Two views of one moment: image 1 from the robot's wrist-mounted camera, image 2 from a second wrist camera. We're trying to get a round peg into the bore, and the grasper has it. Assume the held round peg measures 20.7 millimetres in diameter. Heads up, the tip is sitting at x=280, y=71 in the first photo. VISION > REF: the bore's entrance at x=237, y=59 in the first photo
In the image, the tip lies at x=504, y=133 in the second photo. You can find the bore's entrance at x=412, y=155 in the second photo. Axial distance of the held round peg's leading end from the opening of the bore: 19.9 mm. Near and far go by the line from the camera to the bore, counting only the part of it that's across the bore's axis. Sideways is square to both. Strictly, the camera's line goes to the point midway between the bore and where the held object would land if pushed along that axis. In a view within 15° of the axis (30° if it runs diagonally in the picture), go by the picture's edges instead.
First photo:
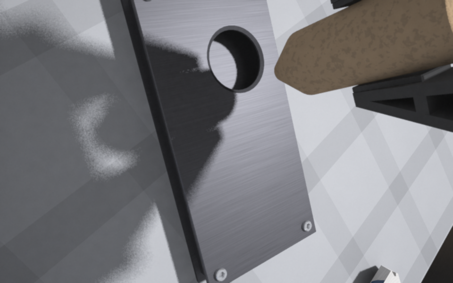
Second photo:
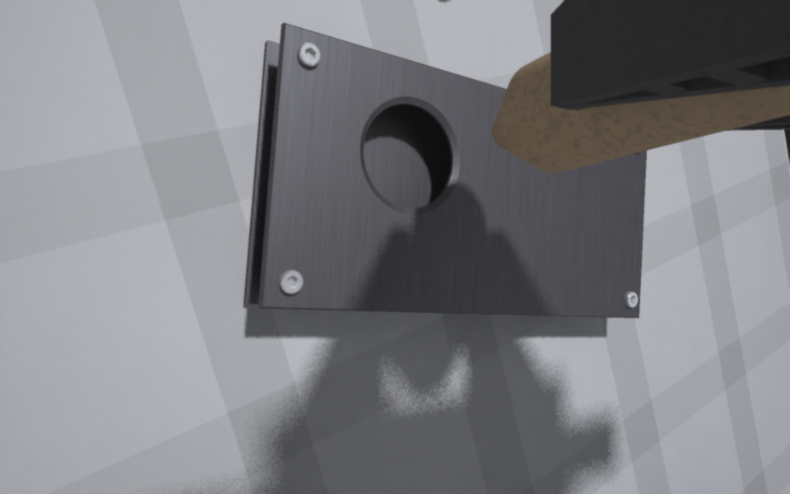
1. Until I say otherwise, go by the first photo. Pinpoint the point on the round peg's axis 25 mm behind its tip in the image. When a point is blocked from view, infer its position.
x=341, y=51
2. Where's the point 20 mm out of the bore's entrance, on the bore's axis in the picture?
x=268, y=45
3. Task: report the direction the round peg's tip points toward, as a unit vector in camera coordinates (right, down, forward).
[-0.55, 0.06, 0.84]
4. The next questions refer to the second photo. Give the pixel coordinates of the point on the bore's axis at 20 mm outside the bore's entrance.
x=466, y=140
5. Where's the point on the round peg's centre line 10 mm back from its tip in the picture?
x=539, y=120
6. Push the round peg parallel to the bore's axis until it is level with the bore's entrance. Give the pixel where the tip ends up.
x=447, y=149
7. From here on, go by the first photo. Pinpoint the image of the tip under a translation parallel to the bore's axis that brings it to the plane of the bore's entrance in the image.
x=248, y=81
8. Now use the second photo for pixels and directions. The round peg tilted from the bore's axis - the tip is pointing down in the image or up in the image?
down
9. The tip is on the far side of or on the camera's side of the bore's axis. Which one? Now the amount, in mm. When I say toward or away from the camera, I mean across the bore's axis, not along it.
9.9 mm to the far side
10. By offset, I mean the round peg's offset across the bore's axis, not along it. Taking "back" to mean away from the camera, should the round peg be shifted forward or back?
forward
